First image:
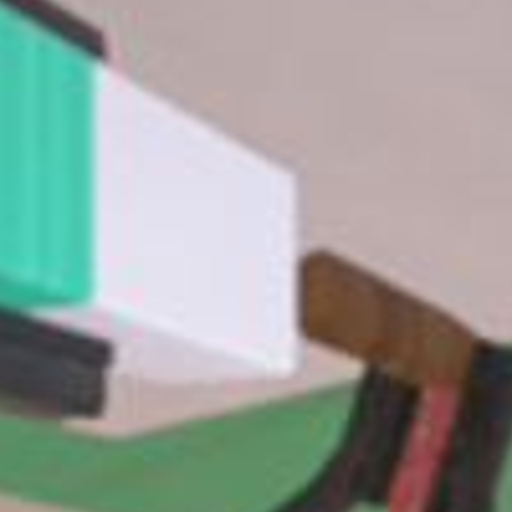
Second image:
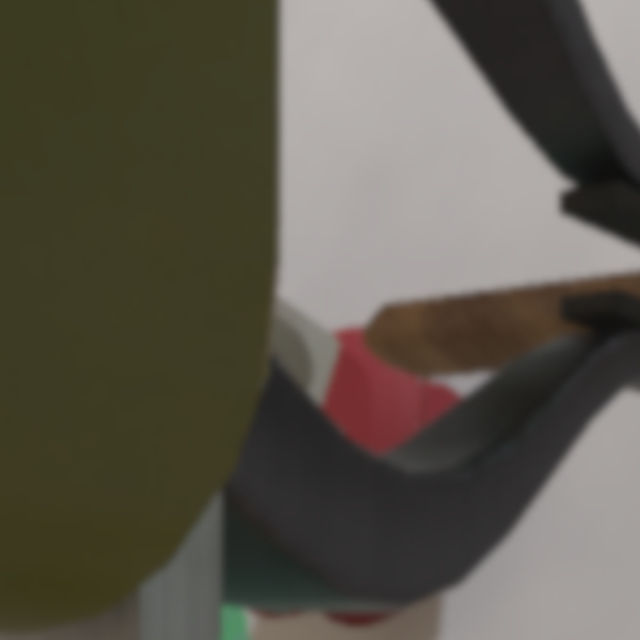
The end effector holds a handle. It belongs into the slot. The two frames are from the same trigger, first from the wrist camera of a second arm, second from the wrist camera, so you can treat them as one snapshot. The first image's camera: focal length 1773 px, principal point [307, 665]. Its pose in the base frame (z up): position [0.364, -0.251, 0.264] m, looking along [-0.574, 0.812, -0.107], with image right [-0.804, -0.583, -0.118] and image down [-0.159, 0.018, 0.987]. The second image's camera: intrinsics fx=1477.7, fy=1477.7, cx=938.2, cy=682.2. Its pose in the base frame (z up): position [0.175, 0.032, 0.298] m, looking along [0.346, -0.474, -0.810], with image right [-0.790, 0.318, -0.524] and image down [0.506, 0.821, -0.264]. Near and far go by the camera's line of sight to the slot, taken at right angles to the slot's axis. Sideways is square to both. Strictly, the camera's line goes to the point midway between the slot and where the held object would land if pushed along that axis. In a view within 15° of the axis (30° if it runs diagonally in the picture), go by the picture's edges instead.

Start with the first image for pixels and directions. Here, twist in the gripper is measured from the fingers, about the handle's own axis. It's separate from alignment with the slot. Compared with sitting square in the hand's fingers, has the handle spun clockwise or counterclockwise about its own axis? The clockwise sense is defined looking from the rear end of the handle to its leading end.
clockwise
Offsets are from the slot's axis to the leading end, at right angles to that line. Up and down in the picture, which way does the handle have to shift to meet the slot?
Down
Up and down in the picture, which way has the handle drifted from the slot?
Up
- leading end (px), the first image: [303, 289]
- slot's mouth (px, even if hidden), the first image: [224, 280]
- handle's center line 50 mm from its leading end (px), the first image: [464, 362]
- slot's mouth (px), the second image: [263, 353]
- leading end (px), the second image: [381, 344]
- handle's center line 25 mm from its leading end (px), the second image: [558, 324]
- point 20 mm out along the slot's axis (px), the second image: [393, 338]
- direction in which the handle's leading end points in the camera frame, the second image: [-0.91, -0.01, 0.41]
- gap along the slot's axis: 16 mm
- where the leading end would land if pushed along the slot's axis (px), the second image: [279, 356]
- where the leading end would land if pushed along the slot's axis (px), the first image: [233, 257]
